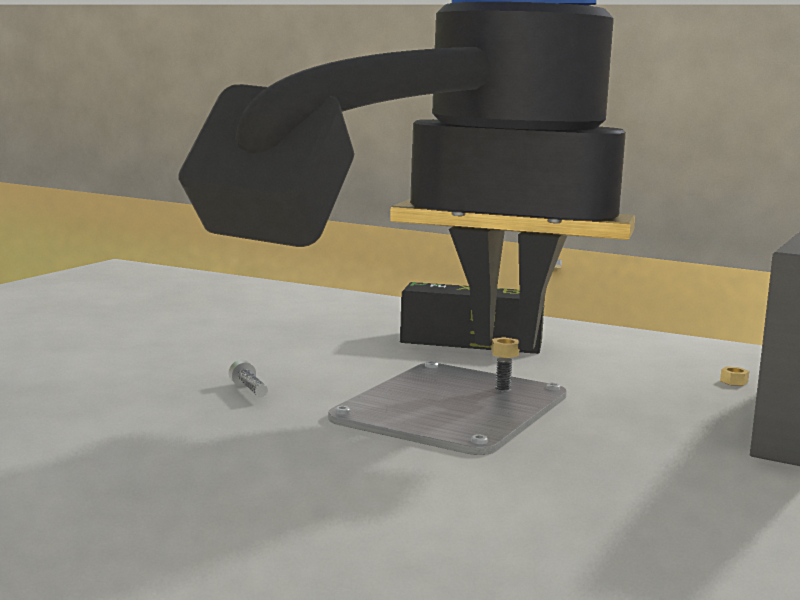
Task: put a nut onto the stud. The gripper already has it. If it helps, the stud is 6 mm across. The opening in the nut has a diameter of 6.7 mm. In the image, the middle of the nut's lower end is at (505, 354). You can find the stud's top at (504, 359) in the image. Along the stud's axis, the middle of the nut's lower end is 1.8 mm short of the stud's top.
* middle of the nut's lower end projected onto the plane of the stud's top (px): (504, 359)
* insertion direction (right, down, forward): [-0.03, 0.97, 0.22]
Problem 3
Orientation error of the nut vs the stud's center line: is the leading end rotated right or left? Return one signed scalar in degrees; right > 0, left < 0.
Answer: 0
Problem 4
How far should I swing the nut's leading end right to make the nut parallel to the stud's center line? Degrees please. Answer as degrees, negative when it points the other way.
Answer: 0
